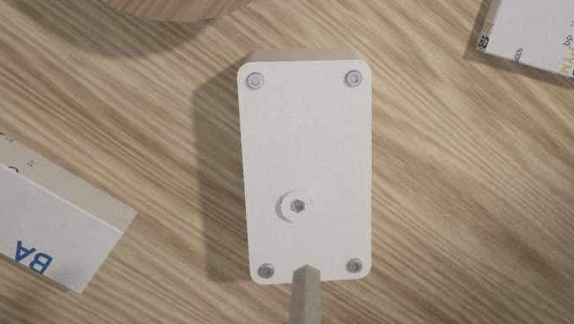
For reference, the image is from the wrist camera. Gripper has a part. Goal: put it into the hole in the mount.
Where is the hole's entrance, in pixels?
[296, 207]
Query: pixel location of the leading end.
[306, 276]
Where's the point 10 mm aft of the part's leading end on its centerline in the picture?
[305, 320]
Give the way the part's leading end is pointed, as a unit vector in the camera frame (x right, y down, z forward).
[-0.06, -0.26, 0.96]
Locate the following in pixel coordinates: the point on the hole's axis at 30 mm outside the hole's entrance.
[296, 256]
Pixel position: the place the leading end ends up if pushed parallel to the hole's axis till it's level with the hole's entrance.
[302, 118]
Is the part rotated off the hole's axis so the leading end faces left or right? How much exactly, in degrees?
Right, 2.0 degrees
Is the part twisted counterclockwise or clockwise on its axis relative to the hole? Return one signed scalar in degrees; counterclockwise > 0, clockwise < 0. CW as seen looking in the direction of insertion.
0.0
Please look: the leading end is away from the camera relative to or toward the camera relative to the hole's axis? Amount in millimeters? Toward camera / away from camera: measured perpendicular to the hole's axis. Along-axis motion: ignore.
Toward, 29 mm
